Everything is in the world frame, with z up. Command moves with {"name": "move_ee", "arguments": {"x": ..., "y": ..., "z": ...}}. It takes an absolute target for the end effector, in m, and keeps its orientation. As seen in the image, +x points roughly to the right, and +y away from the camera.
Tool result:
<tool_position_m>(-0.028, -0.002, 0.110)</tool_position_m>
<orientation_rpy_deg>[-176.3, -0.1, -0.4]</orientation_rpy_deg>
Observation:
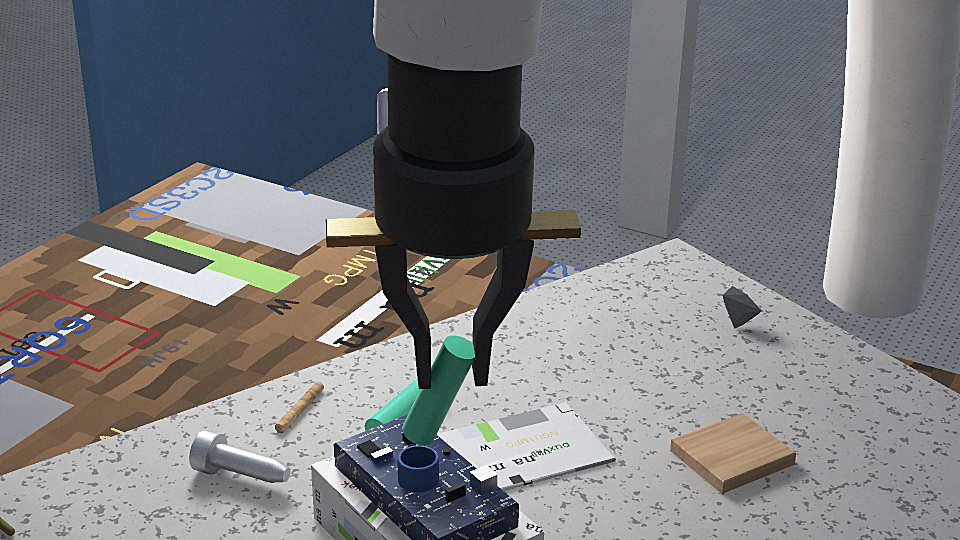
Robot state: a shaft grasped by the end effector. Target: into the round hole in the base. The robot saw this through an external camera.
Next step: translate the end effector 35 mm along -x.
{"name": "move_ee", "arguments": {"x": -0.063, "y": -0.002, "z": 0.110}}

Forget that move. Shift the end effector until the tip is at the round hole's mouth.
{"name": "move_ee", "arguments": {"x": -0.028, "y": -0.007, "z": 0.099}}
